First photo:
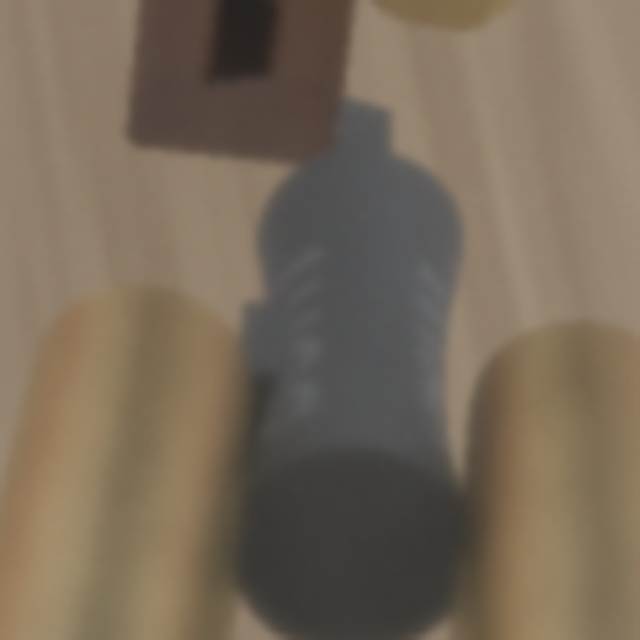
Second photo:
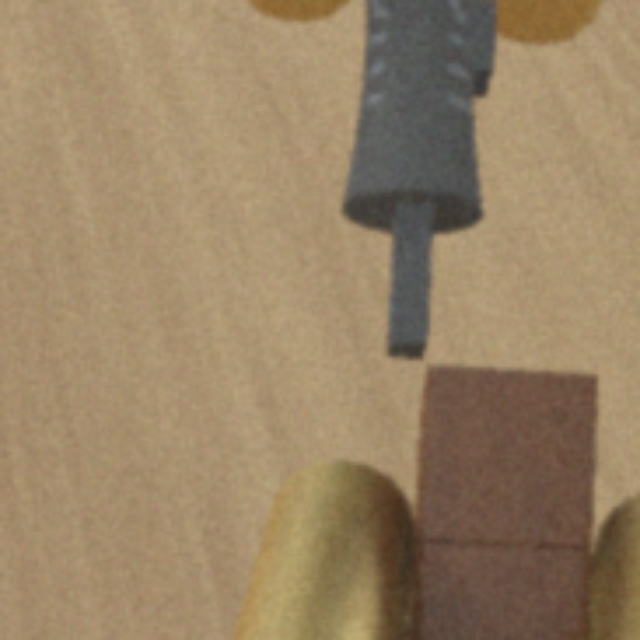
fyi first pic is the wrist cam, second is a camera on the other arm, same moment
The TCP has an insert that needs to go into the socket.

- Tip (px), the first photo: [363, 141]
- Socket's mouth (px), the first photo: [243, 37]
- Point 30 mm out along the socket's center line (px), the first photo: [198, 334]
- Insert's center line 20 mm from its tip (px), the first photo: [357, 353]
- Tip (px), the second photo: [406, 351]
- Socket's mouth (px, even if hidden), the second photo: [506, 390]
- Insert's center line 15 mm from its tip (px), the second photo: [415, 151]
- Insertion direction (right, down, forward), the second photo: [-0.04, 0.95, -0.30]
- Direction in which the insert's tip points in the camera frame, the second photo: [-0.02, 0.95, -0.32]
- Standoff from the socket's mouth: 3 mm
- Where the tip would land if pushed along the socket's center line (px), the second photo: [404, 395]
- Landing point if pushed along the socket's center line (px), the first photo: [365, 113]
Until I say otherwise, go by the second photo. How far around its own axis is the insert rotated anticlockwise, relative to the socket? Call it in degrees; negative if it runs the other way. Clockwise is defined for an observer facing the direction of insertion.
3
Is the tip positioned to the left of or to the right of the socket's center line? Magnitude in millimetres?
Left, 7 mm
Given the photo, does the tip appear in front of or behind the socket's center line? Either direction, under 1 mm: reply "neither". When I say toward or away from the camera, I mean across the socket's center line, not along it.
Behind
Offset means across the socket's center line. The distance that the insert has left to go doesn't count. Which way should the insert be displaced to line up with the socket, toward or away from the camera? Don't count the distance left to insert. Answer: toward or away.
toward
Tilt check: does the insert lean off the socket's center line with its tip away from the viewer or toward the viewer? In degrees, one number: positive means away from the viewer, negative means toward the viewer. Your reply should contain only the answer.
-2
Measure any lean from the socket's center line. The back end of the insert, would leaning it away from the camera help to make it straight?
No
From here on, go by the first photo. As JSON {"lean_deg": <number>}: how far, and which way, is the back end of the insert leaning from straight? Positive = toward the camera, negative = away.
{"lean_deg": -2}
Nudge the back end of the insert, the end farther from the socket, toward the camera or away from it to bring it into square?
Toward the camera
